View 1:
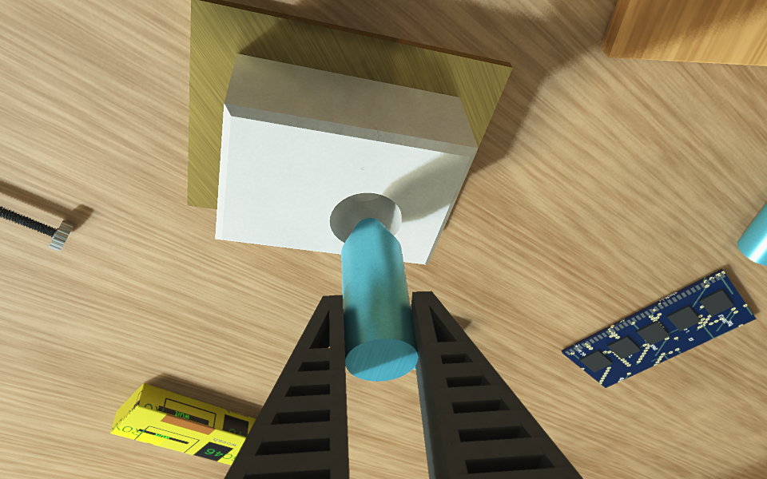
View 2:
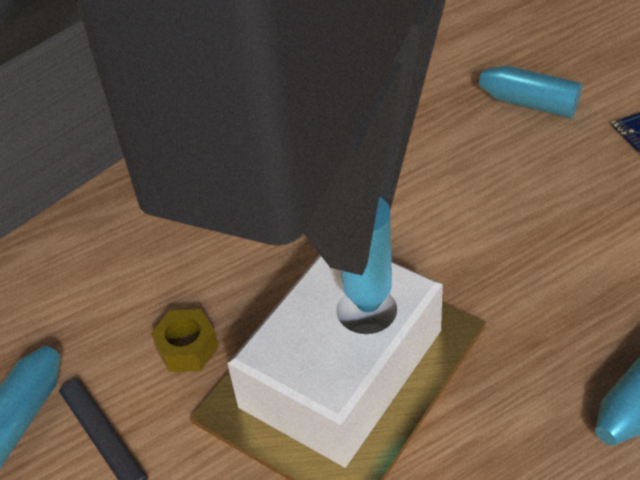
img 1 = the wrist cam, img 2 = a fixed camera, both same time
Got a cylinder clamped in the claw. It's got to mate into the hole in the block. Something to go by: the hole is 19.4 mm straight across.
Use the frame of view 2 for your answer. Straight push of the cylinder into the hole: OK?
Yes. It's lined up and straight, so slide it straight in.
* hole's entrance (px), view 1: (365, 221)
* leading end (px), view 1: (369, 228)
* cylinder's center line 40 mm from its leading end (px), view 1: (381, 354)
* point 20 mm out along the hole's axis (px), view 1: (370, 275)
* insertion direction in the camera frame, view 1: [-0.08, -0.68, 0.73]
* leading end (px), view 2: (368, 303)
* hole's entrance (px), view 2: (366, 309)
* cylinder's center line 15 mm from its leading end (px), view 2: (366, 272)
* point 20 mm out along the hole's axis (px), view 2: (364, 269)
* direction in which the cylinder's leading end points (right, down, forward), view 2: [0.07, 0.67, 0.74]
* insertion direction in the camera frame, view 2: [0.07, 0.67, 0.74]
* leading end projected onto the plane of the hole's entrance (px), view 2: (368, 308)
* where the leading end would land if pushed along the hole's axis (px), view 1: (368, 222)
